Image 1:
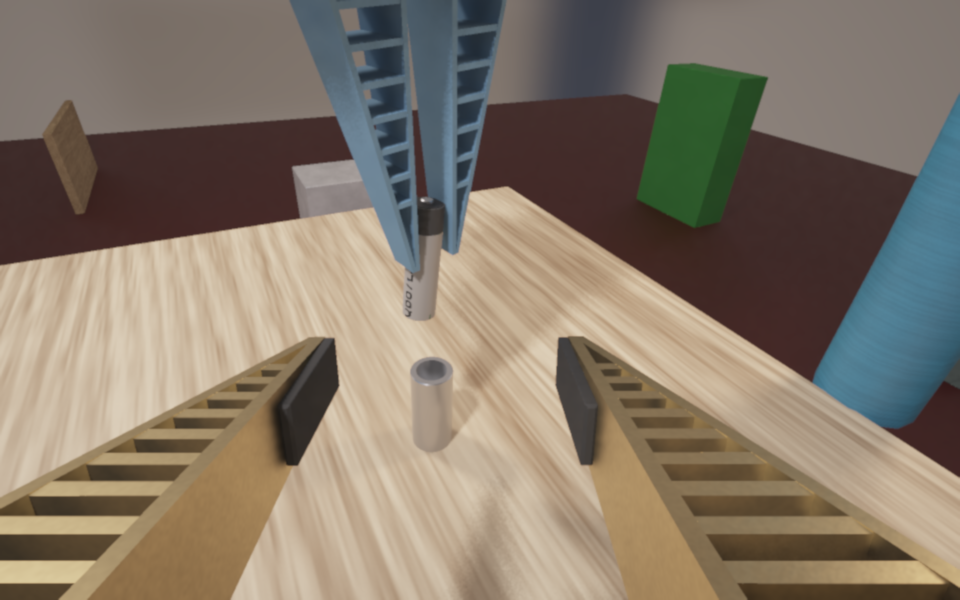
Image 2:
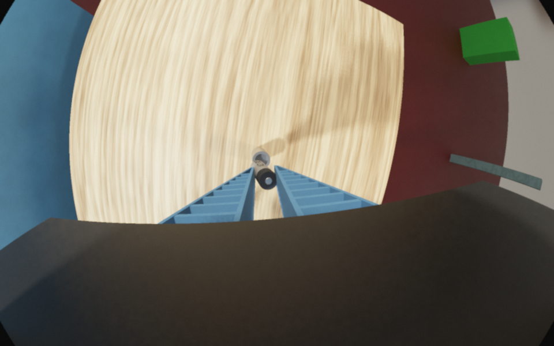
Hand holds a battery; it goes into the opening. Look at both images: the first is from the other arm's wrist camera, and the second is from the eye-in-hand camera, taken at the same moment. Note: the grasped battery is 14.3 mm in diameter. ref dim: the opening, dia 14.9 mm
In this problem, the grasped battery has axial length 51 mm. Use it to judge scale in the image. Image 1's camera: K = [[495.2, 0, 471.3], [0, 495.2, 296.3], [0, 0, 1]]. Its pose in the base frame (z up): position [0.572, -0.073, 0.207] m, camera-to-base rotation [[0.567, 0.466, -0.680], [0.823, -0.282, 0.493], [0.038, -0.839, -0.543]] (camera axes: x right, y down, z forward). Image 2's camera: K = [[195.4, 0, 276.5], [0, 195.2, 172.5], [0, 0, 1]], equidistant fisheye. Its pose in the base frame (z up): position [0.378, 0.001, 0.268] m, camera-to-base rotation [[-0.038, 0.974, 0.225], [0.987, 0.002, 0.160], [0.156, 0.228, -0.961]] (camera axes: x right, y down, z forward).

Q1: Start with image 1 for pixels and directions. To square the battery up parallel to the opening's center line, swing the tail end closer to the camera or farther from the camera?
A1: Closer
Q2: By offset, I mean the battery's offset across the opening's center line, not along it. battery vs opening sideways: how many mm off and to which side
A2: 5.4 mm, left
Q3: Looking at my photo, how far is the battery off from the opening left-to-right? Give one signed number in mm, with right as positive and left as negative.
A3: -5.4 mm
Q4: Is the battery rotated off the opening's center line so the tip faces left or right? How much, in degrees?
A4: Left, 5°
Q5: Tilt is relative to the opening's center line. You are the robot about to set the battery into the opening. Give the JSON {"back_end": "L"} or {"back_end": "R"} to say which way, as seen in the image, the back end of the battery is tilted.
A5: {"back_end": "R"}
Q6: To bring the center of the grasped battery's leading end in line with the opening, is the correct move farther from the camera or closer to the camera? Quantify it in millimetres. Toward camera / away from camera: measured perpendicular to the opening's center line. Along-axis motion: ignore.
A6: Farther, 4.2 mm
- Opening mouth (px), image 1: [431, 370]
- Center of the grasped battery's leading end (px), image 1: [418, 312]
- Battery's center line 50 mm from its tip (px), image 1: [427, 202]
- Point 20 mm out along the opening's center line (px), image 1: [431, 337]
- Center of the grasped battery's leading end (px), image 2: [257, 167]
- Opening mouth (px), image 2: [261, 160]
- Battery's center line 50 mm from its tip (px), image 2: [268, 180]
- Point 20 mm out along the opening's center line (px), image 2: [262, 163]
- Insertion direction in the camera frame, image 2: [-0.16, -0.23, 0.96]
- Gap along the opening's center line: 36.6 mm
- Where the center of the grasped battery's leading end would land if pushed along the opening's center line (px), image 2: [255, 161]
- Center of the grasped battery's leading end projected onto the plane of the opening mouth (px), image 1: [420, 376]
